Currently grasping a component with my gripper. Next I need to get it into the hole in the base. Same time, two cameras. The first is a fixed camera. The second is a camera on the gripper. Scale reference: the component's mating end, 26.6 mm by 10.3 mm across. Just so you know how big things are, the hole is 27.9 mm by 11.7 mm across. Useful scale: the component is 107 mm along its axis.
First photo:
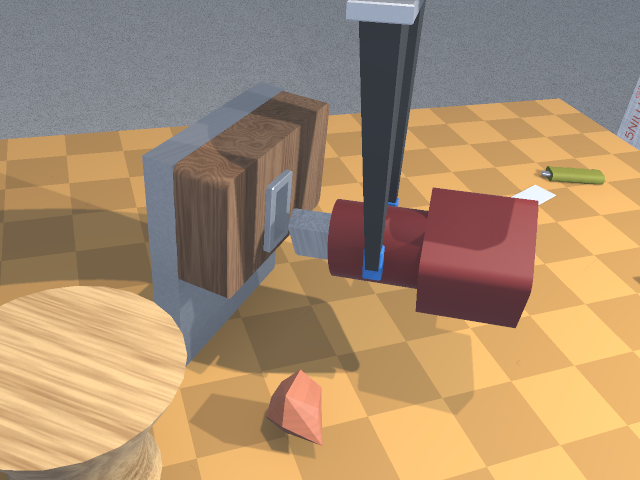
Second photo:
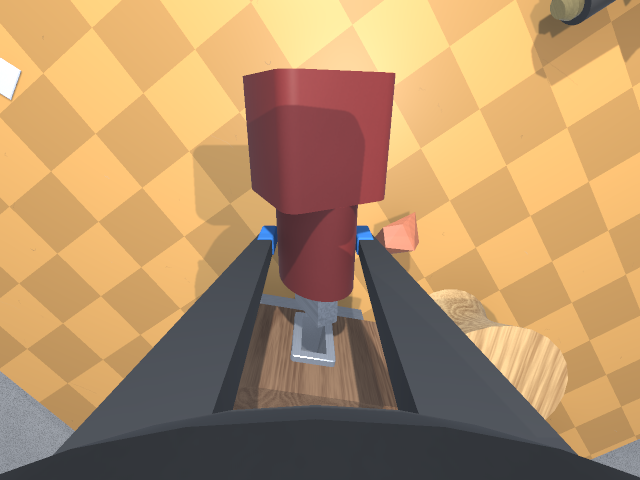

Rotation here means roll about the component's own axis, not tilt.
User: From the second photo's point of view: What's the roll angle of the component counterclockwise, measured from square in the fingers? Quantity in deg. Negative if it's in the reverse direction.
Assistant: +27
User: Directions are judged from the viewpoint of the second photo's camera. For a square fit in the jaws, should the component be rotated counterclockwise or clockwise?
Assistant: clockwise
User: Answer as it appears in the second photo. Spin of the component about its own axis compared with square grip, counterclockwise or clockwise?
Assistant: counterclockwise
